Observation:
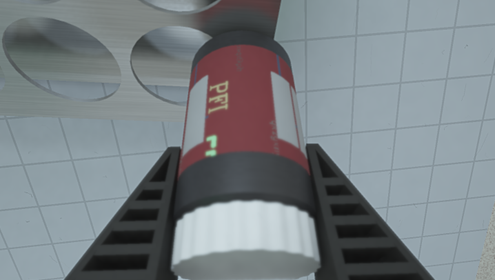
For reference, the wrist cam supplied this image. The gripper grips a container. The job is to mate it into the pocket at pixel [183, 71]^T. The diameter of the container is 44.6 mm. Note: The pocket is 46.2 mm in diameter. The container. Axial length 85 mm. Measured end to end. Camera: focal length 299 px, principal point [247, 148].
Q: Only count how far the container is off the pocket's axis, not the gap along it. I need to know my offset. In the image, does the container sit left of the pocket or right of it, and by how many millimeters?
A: Right of it, 26 mm
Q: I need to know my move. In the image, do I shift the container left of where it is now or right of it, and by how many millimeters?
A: Left of it, 26 mm
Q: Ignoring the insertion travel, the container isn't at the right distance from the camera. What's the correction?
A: Move it farther from the camera.
